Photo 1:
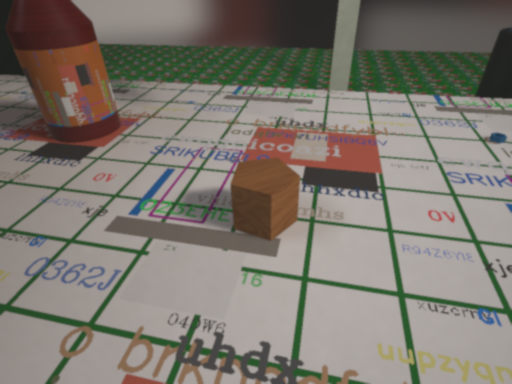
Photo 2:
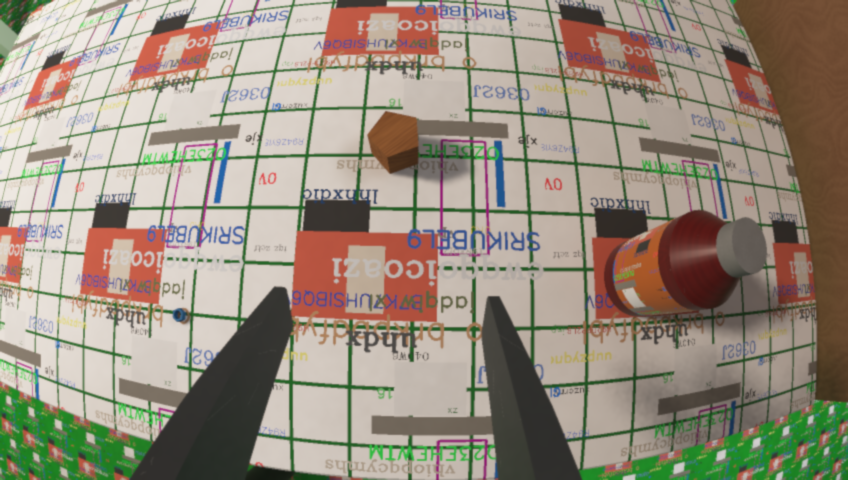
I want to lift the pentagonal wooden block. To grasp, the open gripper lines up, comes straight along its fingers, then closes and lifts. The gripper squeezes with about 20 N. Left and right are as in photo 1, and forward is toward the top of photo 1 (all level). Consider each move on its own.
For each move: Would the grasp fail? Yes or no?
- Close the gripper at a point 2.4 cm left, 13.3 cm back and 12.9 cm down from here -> No
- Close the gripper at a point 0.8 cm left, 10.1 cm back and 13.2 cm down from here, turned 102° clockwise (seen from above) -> Yes
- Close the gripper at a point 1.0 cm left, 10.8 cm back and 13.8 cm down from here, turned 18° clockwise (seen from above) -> Yes
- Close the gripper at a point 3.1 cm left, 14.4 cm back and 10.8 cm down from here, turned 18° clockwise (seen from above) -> Yes
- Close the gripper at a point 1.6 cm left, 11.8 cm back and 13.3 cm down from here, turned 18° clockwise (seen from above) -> No
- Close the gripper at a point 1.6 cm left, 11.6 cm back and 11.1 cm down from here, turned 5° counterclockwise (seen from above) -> Yes
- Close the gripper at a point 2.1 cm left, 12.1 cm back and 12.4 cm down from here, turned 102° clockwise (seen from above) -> No
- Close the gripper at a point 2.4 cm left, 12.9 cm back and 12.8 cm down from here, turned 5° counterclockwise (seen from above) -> No
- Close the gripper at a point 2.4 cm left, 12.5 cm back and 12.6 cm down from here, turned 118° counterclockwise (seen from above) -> No
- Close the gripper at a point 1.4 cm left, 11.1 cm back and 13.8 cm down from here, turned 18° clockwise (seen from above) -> Yes
